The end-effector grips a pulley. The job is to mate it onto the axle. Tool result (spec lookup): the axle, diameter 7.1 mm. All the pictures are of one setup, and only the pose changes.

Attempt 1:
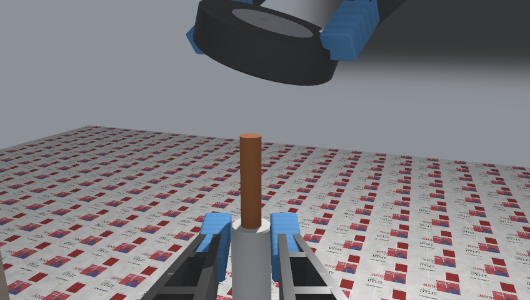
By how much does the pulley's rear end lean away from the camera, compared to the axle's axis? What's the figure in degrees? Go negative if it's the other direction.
-15
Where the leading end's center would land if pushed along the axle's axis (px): (263,138)

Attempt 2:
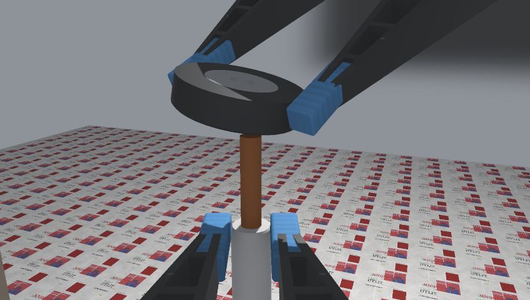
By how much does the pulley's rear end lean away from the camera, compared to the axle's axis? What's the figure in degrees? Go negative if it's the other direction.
-9
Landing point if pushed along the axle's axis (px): (236,132)

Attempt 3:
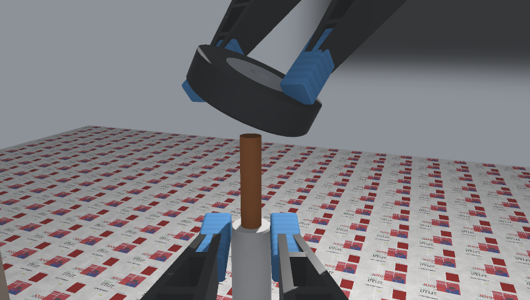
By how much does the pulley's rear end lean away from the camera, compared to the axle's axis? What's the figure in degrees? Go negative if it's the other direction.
-9
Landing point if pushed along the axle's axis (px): (248,133)

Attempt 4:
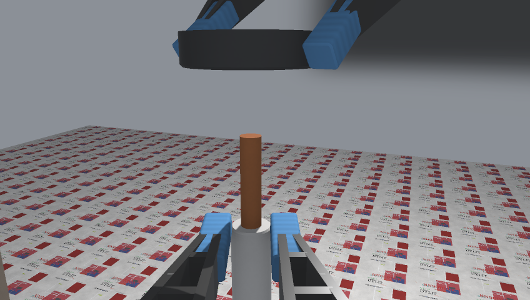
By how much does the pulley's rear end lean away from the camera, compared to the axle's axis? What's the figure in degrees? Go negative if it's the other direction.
0
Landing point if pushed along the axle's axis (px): (250,135)

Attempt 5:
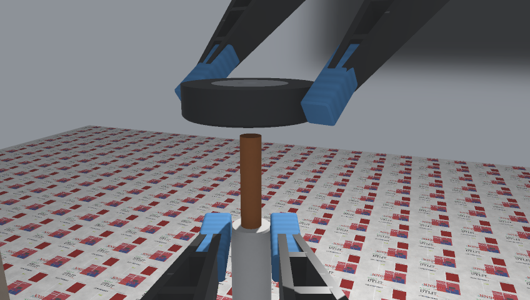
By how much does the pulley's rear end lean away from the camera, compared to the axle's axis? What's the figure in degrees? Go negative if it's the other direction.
0
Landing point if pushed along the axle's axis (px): (250,135)

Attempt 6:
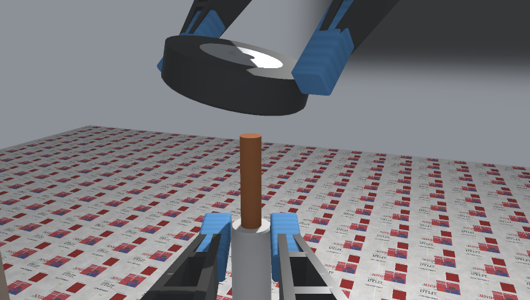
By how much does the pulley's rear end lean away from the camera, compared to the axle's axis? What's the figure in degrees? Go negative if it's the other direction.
-10
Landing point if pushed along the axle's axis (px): (235,141)

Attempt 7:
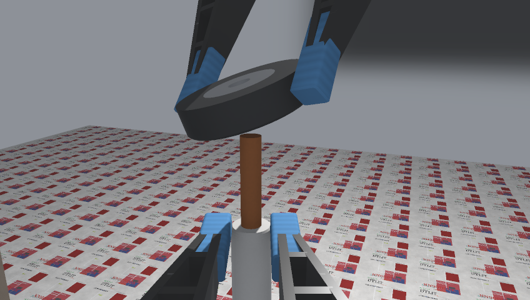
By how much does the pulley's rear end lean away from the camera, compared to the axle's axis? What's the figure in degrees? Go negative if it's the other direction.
-5
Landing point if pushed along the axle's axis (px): (249,133)
